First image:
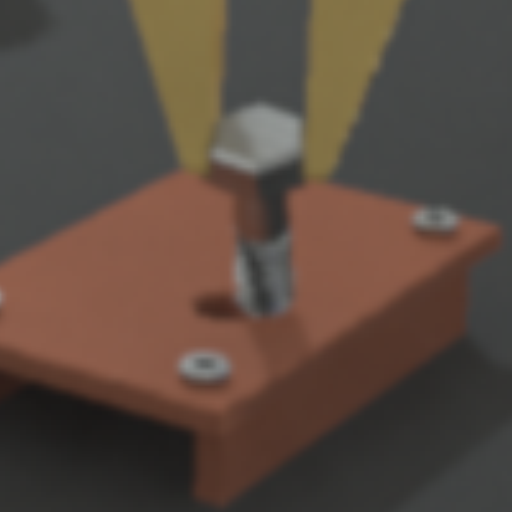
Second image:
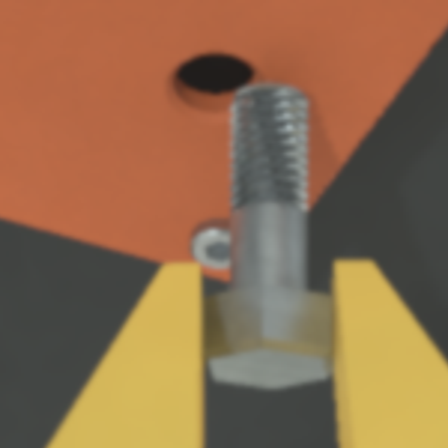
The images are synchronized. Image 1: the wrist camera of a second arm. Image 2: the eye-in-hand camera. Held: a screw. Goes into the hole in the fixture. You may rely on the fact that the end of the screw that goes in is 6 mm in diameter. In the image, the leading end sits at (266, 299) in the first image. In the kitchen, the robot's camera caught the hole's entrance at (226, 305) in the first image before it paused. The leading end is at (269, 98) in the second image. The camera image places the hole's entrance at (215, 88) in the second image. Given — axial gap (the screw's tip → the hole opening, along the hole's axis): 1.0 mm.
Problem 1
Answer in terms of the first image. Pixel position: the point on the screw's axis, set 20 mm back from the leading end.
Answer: (258, 148)
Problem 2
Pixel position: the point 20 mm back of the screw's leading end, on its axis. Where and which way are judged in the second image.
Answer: (268, 345)
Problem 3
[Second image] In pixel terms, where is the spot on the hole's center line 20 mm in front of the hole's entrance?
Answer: (217, 292)
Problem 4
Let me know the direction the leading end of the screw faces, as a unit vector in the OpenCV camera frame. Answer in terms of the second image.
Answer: [0.00, -0.93, 0.38]
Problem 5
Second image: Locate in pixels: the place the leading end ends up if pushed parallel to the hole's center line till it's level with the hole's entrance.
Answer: (269, 88)
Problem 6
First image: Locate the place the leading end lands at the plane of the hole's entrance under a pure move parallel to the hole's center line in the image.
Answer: (265, 308)
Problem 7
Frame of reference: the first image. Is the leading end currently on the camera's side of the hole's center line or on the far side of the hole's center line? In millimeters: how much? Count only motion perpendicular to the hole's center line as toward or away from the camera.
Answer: camera's side, 0.5 mm
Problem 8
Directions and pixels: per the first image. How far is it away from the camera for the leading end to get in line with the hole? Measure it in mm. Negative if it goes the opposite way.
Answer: 0.5
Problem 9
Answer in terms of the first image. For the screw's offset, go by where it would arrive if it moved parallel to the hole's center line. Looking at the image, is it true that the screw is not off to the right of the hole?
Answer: No
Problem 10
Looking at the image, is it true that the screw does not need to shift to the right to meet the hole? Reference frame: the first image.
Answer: Yes
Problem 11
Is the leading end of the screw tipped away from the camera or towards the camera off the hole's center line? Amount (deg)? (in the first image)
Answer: away, 17.7 deg
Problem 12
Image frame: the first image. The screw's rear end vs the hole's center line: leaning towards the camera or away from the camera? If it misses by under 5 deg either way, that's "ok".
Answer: towards
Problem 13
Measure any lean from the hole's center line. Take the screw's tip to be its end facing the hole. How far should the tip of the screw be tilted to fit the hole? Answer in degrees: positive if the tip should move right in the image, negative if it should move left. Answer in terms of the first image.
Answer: -3.5°
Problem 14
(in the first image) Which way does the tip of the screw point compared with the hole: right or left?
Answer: Right
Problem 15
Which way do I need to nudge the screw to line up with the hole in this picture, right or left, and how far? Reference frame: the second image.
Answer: Left, 4.1 mm
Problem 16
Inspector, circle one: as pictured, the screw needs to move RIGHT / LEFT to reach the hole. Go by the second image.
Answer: Left
